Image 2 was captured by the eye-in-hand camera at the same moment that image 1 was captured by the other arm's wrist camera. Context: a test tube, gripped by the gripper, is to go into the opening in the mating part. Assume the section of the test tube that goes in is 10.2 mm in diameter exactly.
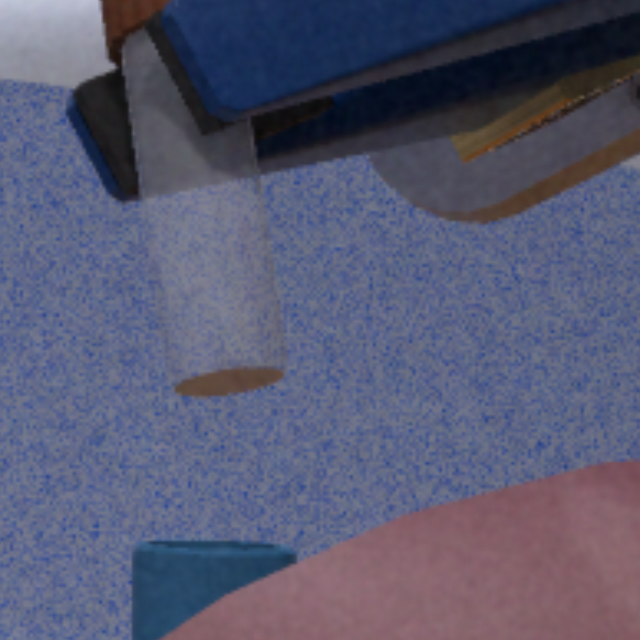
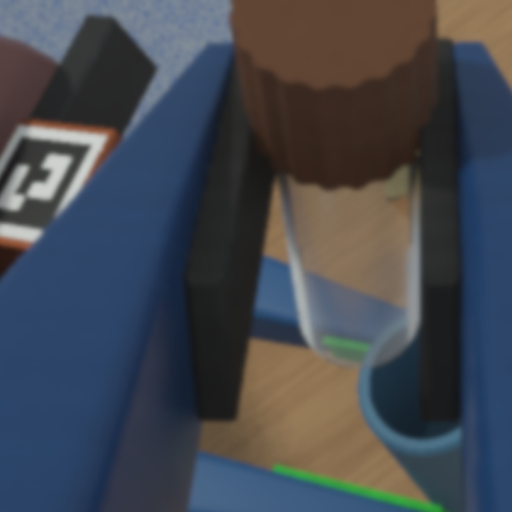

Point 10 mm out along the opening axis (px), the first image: (215, 429)
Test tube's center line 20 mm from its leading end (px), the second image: (349, 195)
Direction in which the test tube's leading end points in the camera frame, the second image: [0.01, 0.65, 0.76]
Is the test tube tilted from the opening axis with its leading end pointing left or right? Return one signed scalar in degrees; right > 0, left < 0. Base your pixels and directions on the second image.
-15
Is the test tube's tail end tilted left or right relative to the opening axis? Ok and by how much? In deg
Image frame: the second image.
15° right
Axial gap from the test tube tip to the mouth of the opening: 14 mm
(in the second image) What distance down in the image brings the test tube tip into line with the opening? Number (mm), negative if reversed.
0
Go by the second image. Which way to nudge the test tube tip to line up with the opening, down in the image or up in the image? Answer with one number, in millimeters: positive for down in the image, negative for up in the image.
0
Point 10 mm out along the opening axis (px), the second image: (398, 334)
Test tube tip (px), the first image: (228, 382)
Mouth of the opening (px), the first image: (213, 544)
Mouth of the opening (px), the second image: (427, 377)
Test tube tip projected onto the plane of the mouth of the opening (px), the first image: (226, 546)
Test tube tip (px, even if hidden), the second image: (360, 315)
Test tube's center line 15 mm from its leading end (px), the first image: (204, 216)
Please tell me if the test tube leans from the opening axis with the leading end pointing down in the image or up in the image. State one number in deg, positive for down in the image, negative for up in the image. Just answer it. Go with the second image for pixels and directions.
1
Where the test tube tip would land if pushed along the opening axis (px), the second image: (404, 377)
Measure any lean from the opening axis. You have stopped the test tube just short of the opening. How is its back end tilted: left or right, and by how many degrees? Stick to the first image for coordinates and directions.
Left, 9°
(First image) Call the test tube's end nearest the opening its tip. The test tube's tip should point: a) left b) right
a
